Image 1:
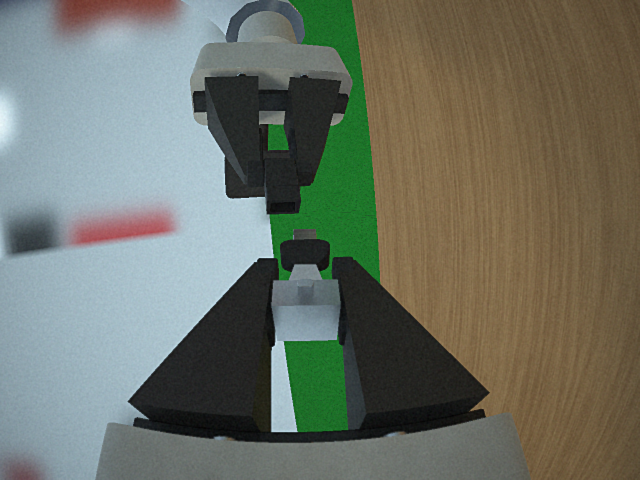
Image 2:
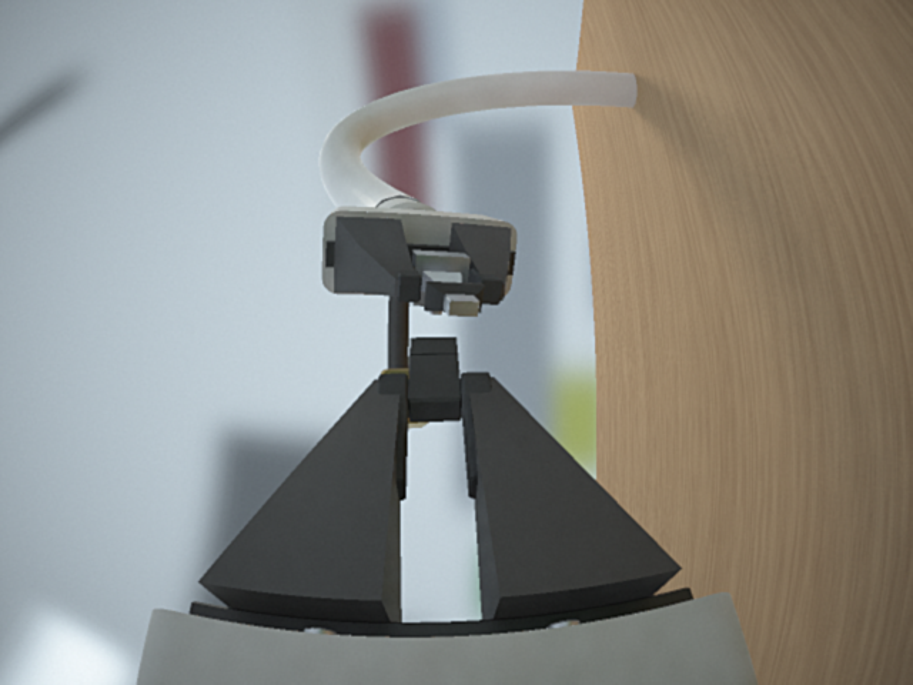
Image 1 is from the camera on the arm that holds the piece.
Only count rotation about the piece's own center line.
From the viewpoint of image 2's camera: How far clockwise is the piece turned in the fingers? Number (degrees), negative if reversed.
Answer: 0
